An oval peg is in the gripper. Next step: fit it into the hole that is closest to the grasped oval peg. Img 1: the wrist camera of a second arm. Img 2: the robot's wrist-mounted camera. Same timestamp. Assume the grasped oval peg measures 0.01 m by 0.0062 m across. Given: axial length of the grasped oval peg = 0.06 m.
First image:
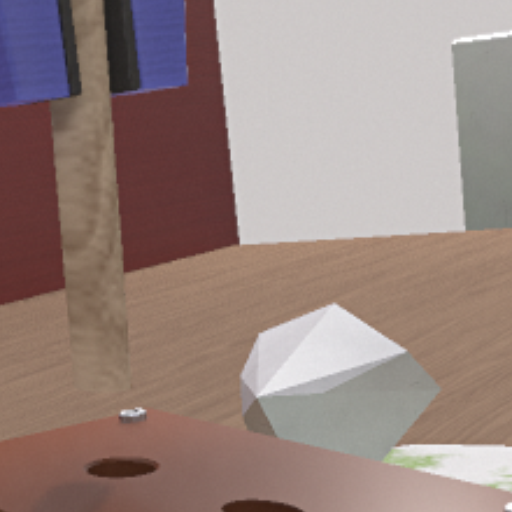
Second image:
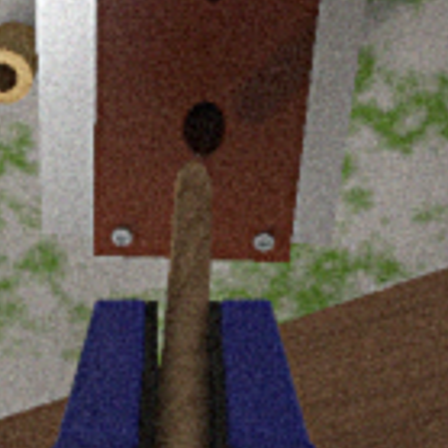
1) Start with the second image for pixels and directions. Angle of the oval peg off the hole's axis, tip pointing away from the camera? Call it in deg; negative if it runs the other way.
2
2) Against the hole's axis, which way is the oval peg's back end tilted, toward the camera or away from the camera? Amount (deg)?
2° toward
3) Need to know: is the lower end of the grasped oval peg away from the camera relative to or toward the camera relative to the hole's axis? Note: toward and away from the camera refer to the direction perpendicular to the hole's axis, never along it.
away
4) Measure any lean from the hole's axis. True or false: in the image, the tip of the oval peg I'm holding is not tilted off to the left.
True
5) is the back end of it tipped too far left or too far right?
left
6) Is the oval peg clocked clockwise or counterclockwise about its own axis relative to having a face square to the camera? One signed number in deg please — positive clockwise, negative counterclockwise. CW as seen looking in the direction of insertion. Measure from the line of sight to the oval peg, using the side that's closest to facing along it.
-2
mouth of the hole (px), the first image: [120, 467]
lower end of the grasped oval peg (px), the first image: [102, 386]
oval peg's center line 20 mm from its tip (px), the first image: [89, 224]
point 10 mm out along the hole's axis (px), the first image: [110, 386]
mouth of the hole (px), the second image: [204, 129]
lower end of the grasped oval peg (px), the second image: [193, 186]
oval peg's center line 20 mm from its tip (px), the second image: [189, 260]
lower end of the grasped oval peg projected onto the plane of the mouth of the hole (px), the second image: [192, 157]
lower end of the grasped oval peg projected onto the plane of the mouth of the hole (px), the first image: [111, 456]
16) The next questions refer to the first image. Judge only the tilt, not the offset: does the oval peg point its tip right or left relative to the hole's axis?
left
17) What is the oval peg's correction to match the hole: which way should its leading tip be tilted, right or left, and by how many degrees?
Right, 3 degrees
